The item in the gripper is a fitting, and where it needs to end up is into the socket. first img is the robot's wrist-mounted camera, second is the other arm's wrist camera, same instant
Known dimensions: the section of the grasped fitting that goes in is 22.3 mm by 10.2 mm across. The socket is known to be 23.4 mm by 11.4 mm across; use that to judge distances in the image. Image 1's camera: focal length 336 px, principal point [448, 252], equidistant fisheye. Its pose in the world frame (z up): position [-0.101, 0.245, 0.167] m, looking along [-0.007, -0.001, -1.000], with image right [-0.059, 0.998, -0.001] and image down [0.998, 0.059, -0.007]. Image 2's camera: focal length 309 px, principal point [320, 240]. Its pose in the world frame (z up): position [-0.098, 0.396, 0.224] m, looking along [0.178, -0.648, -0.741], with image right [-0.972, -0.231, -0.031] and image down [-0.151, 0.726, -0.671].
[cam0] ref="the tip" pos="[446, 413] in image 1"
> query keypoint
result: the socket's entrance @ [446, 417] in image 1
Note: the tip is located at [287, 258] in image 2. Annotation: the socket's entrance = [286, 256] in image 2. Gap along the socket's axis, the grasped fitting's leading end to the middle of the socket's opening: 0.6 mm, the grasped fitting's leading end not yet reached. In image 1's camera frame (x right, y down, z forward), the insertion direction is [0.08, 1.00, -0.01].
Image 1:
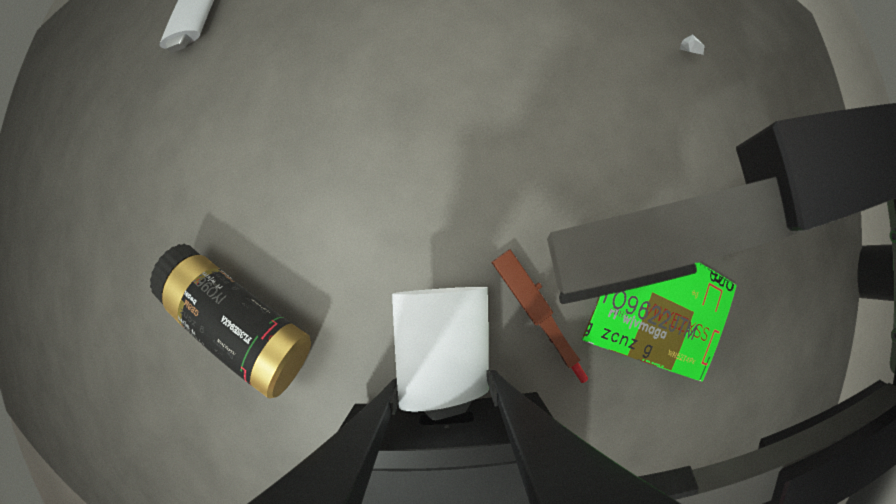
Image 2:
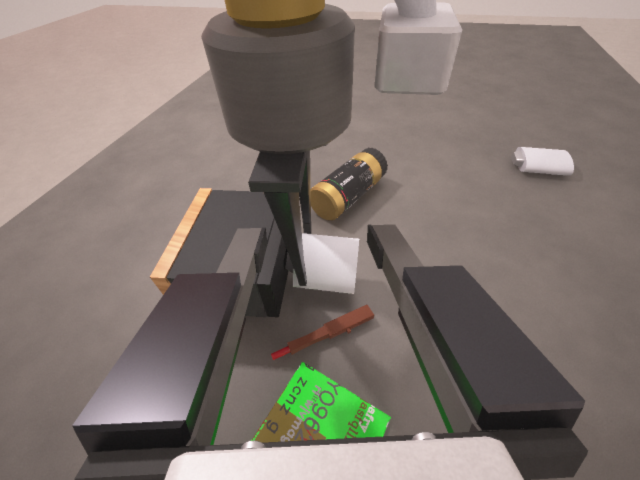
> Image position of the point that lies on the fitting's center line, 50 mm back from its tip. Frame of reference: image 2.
[348, 265]
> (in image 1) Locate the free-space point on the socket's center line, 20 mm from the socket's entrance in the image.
[443, 376]
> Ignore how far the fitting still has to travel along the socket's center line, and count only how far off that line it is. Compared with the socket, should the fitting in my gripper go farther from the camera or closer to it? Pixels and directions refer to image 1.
It should go closer to the camera.
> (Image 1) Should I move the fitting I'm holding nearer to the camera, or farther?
I should move it nearer.
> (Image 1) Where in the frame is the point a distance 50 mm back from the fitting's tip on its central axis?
[443, 305]
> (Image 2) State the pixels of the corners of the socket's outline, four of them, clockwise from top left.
[288, 240], [289, 249], [284, 271], [283, 263]
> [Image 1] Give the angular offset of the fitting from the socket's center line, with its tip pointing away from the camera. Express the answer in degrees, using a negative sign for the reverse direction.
-1
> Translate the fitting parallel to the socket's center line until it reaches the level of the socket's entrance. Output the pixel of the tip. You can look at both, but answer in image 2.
[287, 258]
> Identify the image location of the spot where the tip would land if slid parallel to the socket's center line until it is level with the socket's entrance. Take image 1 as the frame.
[446, 414]
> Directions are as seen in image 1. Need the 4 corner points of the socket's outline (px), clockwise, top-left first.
[421, 413], [472, 410], [474, 421], [419, 424]
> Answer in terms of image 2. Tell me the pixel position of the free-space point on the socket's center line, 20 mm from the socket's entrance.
[311, 257]
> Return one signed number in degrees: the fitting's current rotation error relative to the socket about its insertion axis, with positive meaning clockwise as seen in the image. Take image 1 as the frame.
-29
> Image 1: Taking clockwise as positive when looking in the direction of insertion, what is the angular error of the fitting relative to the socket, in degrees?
-29°
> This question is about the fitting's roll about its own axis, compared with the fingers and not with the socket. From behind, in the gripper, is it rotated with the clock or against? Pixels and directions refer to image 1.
against
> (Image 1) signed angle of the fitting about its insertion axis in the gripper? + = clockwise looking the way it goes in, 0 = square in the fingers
-30°
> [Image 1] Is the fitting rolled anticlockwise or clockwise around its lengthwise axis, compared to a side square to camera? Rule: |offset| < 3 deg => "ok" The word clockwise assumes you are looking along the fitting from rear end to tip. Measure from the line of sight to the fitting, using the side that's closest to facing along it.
Anticlockwise
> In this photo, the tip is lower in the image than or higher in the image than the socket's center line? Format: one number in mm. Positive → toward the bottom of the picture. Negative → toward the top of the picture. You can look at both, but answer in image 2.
1.9
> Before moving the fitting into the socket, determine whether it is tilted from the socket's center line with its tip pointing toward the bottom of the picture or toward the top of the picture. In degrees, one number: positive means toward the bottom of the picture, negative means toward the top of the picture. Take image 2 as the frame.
-3
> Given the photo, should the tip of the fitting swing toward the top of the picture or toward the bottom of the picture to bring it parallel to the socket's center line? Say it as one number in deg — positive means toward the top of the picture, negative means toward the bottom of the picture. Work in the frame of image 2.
-3
